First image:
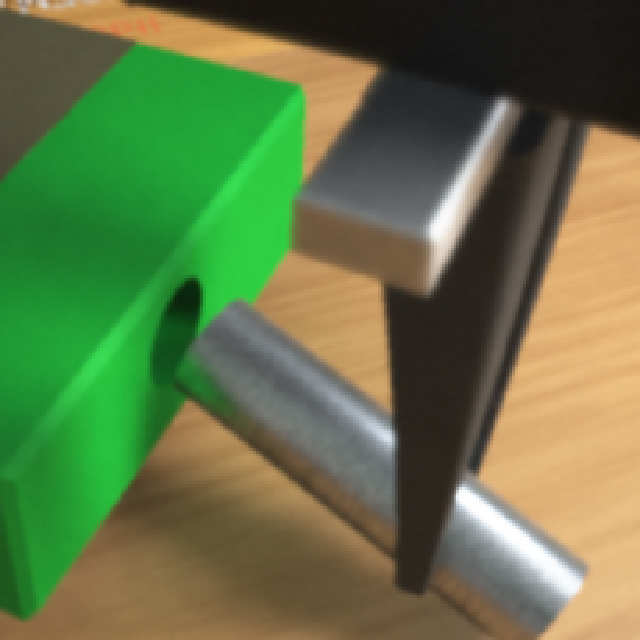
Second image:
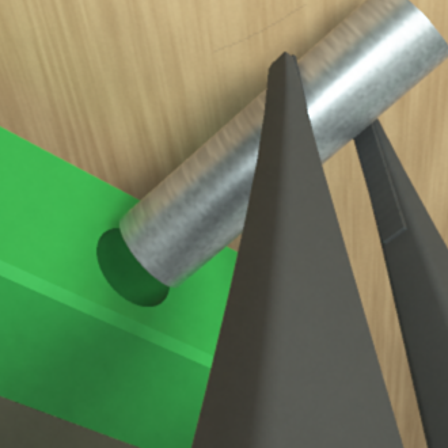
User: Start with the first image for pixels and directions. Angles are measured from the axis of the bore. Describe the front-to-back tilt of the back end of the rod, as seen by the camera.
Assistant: Leaning away from the camera
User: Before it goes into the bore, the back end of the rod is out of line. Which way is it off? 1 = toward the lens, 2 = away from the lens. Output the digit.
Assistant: 2
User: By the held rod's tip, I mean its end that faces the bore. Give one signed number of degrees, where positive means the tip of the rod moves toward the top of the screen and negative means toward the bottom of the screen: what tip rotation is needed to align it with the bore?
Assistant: -18
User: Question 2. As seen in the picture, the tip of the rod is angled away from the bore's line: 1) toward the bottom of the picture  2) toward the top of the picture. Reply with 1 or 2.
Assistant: 2
